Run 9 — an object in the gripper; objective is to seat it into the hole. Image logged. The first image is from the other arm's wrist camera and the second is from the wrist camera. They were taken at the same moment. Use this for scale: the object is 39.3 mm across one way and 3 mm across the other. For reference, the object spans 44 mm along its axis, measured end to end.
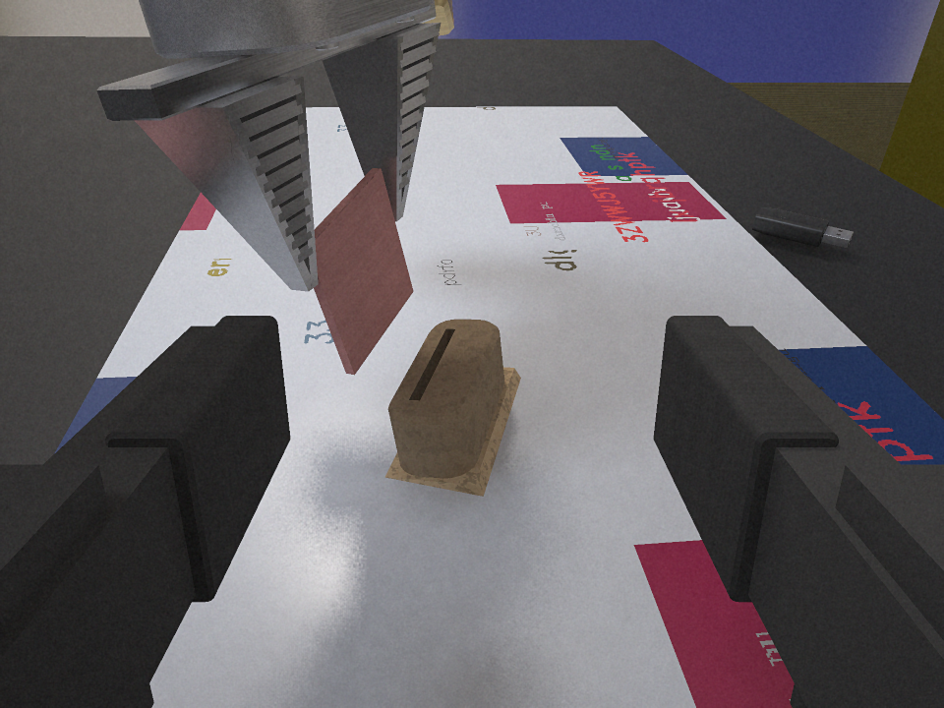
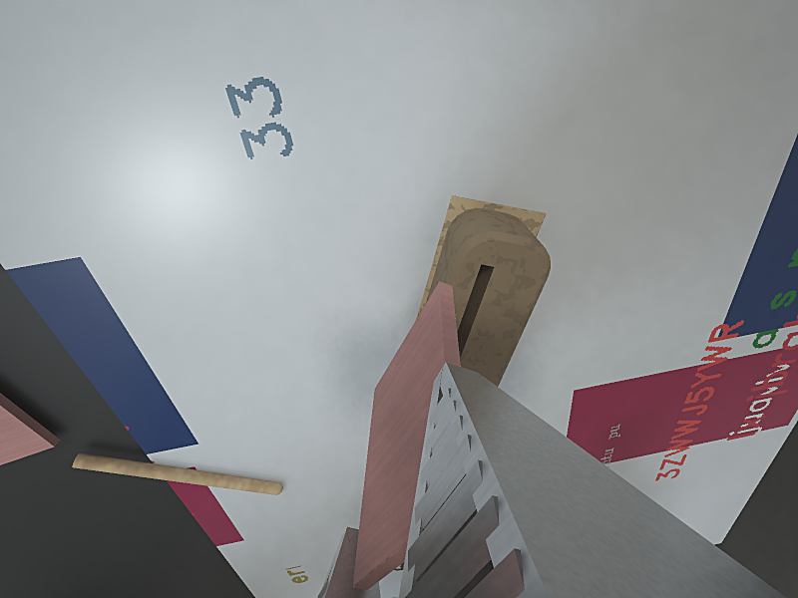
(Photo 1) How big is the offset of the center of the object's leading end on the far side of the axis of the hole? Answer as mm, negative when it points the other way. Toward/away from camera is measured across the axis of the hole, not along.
+6.7

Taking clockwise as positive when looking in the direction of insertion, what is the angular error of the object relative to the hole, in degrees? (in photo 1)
10°

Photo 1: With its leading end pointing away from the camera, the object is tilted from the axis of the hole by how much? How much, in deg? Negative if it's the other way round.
+10

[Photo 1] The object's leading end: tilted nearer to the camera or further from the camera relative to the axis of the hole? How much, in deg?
Further, 10°

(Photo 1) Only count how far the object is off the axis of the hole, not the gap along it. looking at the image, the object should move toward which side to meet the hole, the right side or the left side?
the right side

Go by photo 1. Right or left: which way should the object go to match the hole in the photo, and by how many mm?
Right, 13.8 mm

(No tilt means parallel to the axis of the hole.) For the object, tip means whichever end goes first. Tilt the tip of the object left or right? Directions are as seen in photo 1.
Left

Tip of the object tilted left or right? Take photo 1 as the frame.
Right

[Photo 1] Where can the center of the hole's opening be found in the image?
[433, 362]

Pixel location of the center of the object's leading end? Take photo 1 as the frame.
[381, 330]

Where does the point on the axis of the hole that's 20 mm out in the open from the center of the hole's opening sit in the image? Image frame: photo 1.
[424, 304]

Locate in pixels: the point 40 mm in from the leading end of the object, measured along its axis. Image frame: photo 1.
[346, 217]

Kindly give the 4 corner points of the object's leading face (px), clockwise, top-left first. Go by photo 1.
[405, 290], [413, 291], [354, 375], [346, 373]

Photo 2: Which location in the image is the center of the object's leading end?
[408, 343]

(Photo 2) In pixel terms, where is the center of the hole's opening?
[463, 332]

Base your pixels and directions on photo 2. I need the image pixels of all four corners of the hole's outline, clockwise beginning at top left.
[481, 264], [494, 266], [448, 388], [437, 386]

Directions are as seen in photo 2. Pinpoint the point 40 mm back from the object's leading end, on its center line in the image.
[402, 527]

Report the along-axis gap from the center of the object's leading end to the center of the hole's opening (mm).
10.4 mm

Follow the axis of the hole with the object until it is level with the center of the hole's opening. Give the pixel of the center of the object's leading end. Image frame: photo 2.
[407, 319]

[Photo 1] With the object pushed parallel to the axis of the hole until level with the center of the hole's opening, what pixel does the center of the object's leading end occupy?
[387, 359]
